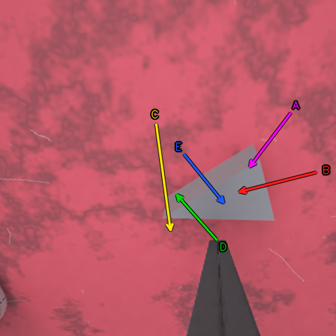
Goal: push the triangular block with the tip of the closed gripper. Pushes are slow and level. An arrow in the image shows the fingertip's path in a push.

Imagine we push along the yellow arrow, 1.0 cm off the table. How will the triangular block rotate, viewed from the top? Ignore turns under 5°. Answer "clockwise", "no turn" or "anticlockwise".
anticlockwise
